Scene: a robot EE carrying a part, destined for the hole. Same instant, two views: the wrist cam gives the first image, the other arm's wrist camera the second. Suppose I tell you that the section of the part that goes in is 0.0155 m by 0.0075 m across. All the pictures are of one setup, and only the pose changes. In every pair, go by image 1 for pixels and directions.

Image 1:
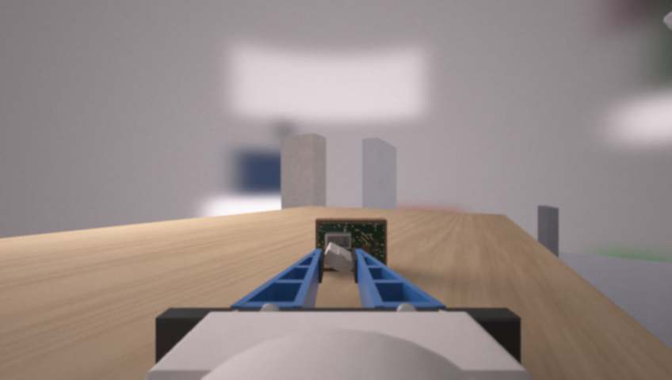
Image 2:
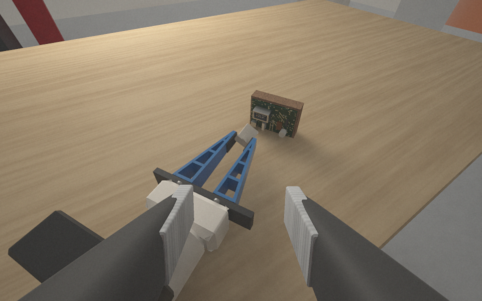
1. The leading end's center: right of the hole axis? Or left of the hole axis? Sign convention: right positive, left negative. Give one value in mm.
0.0

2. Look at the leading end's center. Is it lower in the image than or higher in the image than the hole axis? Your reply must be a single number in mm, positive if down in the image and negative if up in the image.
1.7

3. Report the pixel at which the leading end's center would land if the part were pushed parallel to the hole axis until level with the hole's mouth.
(338, 244)

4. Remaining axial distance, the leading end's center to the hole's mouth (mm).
22.6 mm

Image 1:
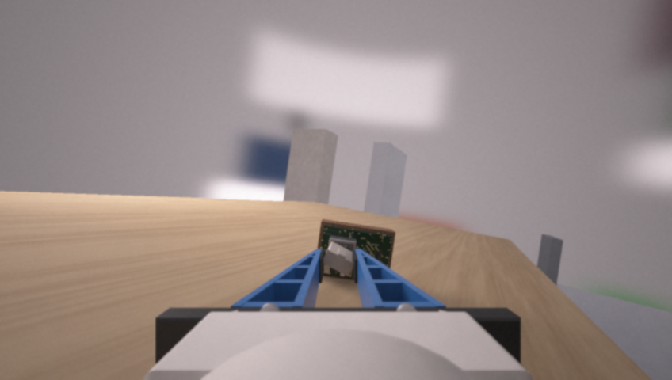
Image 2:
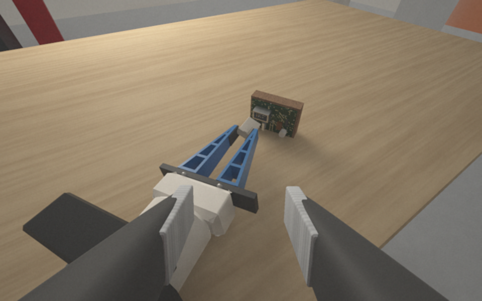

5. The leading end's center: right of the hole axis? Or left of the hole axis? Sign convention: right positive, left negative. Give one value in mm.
-1.4

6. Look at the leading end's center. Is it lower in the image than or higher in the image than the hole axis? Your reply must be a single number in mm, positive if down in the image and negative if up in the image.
-1.0

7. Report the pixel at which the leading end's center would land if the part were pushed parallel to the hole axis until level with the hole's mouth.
(339, 246)

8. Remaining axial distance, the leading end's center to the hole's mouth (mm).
13.7 mm

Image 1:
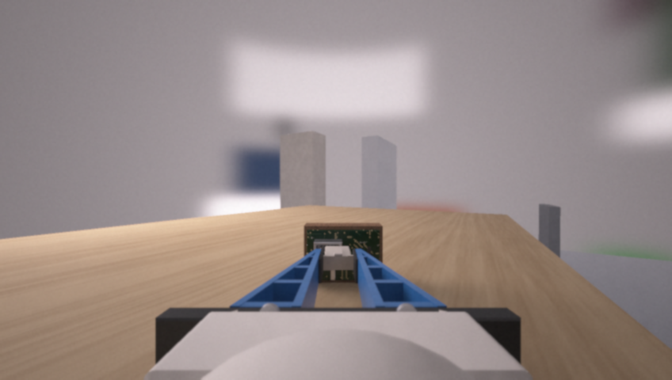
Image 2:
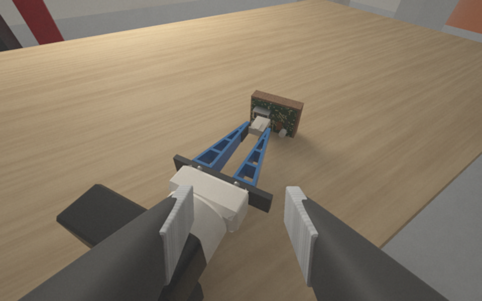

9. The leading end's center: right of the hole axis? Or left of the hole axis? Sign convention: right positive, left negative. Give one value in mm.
6.2

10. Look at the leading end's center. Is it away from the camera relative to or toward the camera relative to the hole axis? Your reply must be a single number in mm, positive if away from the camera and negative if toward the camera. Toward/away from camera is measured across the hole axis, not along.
-1.2

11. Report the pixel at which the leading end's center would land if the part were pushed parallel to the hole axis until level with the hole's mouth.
(337, 249)

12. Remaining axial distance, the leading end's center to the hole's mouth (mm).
4.7 mm
